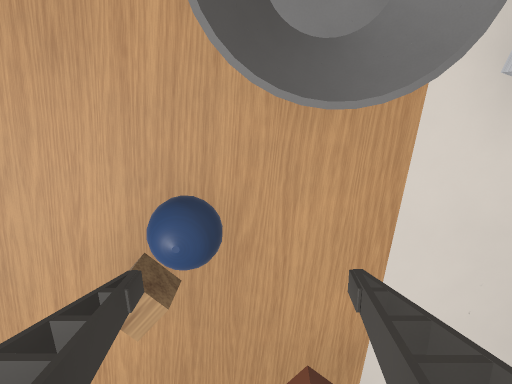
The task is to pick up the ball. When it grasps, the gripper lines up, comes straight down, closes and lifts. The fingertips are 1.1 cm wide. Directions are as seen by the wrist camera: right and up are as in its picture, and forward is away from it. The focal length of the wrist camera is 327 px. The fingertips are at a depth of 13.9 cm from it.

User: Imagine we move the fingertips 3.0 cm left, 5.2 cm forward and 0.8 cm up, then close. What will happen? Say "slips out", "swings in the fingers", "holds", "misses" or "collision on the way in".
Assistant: holds
